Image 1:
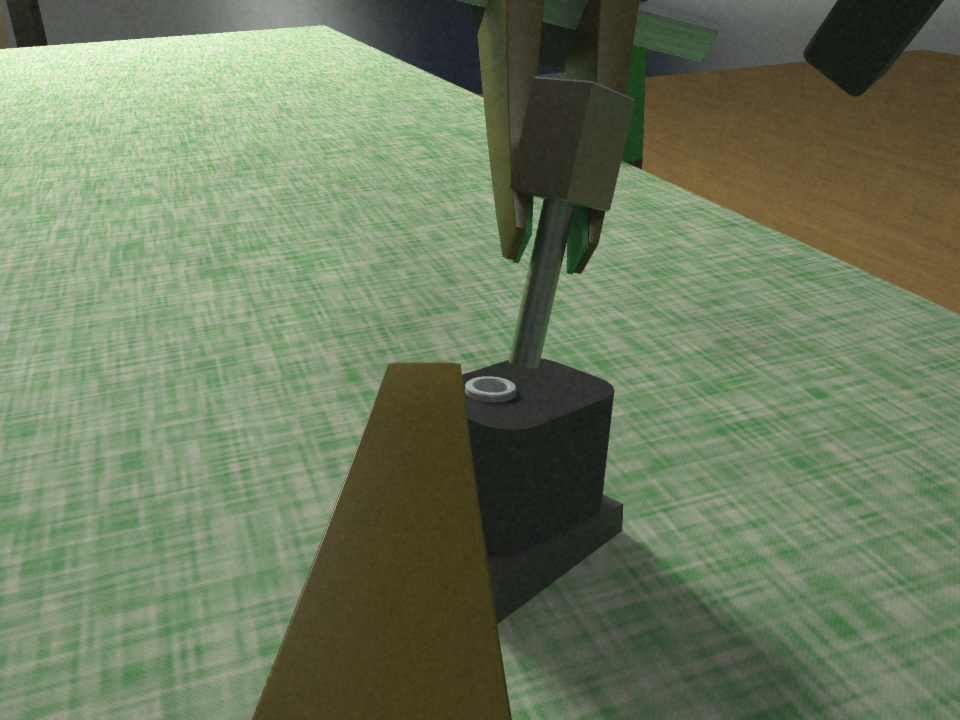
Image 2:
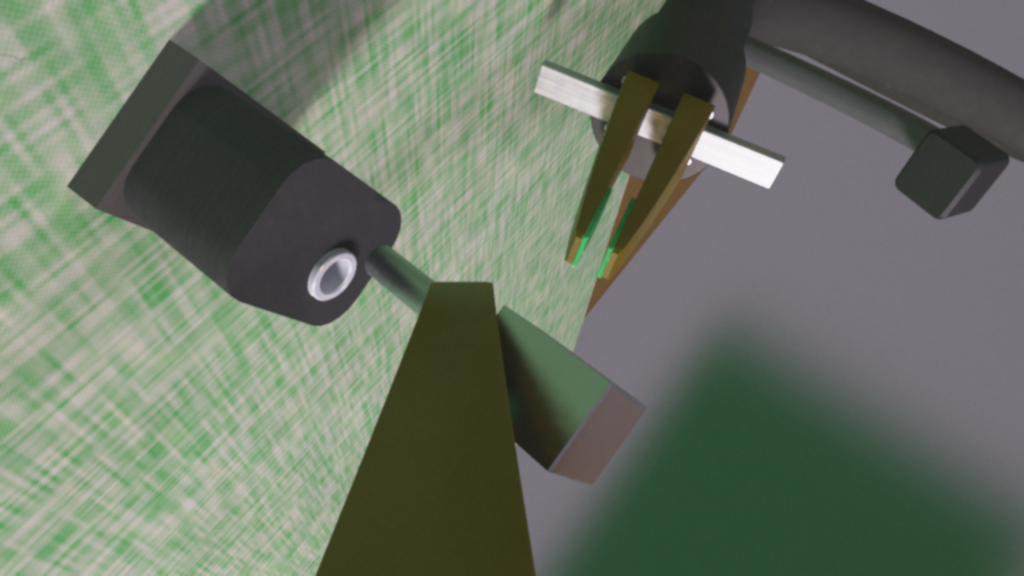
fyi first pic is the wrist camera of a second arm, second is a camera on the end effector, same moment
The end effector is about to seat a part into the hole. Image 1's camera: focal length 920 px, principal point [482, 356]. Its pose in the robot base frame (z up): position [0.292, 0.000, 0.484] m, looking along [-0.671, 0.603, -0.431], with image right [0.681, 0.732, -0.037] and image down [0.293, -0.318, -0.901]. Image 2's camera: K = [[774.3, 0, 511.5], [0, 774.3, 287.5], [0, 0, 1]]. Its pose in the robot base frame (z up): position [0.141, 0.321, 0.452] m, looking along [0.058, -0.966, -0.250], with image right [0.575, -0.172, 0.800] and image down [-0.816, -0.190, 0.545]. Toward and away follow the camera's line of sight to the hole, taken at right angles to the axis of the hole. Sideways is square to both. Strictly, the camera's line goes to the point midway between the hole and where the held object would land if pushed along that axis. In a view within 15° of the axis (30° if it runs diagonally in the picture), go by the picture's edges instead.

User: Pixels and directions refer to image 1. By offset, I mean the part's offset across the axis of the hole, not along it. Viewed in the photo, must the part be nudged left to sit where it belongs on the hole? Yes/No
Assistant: Yes
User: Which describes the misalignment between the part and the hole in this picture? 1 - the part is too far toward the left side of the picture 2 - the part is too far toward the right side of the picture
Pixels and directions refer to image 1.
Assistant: 2
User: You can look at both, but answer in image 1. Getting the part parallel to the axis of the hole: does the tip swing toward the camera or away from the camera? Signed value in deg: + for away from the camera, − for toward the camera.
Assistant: +11
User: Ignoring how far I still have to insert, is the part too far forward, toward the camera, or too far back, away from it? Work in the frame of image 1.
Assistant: It's too far forward.
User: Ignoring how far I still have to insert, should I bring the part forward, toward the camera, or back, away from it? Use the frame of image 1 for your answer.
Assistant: I should bring it back.
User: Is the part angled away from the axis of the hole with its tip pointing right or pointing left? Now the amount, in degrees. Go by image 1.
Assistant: 8 deg left
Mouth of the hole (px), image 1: [491, 385]
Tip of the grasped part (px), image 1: [523, 364]
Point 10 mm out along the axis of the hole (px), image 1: [493, 350]
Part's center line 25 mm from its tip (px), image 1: [544, 270]
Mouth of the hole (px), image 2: [335, 276]
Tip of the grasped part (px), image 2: [379, 260]
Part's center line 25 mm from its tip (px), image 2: [444, 312]
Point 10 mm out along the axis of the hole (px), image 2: [364, 298]
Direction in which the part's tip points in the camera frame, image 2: [-0.66, -0.47, 0.59]
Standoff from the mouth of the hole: 8.5 mm
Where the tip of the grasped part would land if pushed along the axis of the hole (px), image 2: [354, 242]
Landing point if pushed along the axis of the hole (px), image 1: [521, 394]
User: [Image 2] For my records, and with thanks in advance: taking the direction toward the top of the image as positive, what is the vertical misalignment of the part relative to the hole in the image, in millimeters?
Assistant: +9.2 mm
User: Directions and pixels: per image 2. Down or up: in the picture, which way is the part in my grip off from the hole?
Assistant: up
